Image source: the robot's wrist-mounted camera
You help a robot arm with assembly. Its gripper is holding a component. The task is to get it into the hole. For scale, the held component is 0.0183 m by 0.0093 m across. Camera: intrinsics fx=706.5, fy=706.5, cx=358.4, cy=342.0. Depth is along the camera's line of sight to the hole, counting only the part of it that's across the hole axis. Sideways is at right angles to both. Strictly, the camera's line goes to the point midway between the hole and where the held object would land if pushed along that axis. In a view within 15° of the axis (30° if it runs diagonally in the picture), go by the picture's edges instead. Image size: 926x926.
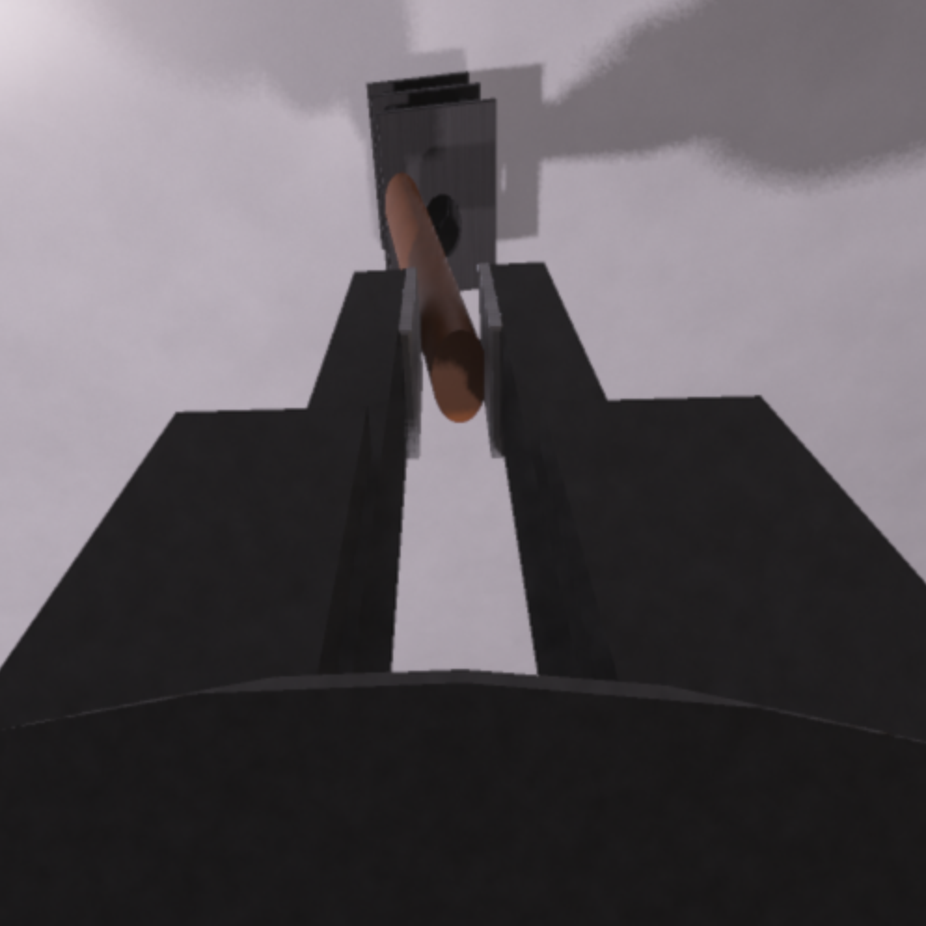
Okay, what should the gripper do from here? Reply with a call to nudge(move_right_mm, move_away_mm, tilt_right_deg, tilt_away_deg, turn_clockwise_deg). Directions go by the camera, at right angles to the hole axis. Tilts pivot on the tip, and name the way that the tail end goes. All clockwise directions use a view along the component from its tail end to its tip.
nudge(8.0, 18.4, 0, 0, 0)
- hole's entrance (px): (442, 227)
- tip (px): (403, 206)
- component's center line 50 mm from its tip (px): (431, 292)
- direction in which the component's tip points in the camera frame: [-0.06, -0.51, 0.86]
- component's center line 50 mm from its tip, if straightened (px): (431, 294)
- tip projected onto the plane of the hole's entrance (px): (395, 182)
